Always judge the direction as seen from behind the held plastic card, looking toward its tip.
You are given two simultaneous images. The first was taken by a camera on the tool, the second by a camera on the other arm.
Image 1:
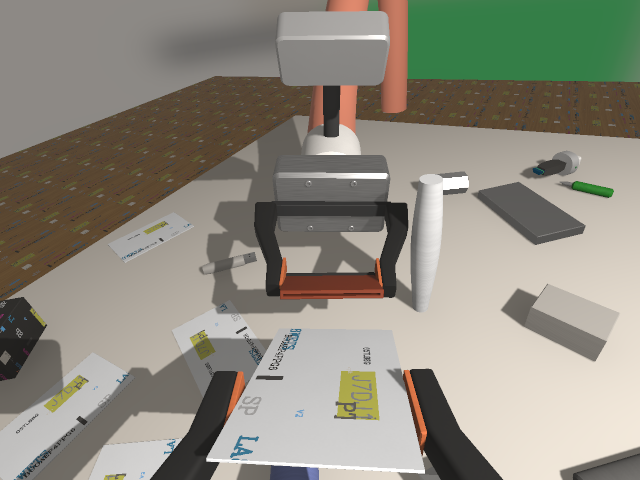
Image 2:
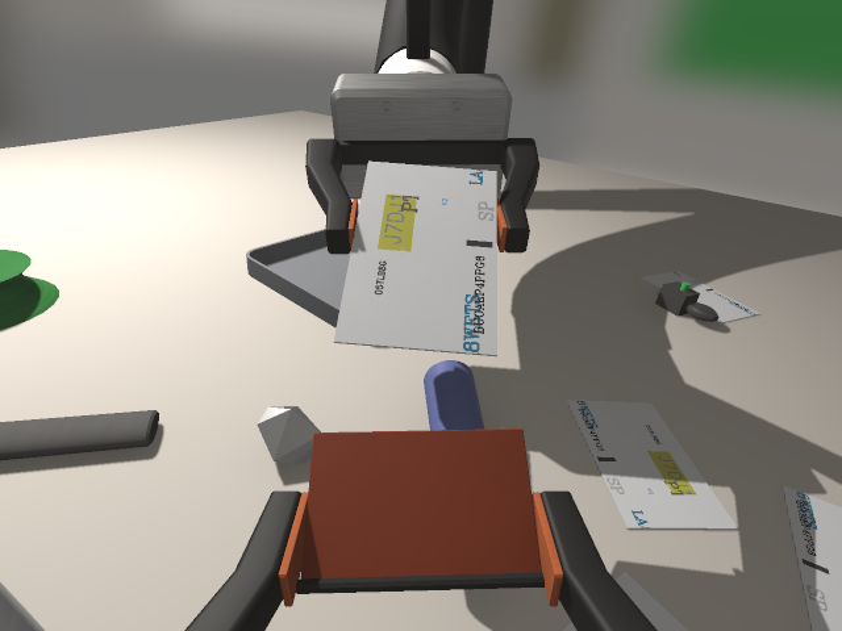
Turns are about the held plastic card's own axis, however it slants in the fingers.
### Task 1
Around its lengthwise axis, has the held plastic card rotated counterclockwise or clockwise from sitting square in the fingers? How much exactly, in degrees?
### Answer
counterclockwise, 1 deg
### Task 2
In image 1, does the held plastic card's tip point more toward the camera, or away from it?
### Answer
away
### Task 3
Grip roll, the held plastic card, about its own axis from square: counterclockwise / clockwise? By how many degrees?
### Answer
counterclockwise, 1 deg
